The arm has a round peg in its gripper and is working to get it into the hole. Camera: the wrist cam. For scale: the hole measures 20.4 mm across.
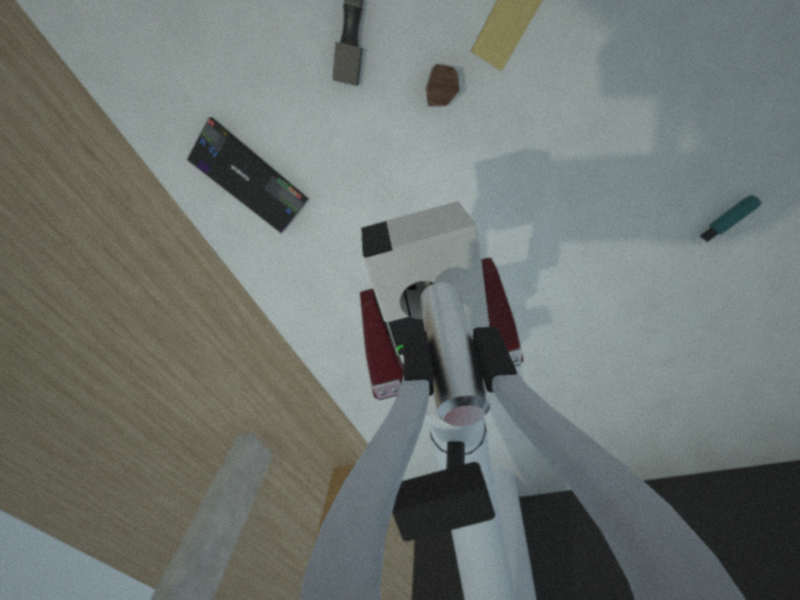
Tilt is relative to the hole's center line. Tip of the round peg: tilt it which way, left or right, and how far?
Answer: 6° to the left
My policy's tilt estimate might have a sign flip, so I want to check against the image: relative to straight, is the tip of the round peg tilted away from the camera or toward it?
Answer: The tip is tilted toward the camera.
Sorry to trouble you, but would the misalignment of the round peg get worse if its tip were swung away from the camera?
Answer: No
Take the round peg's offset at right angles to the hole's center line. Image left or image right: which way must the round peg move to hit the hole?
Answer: Image left
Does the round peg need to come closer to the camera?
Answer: No.
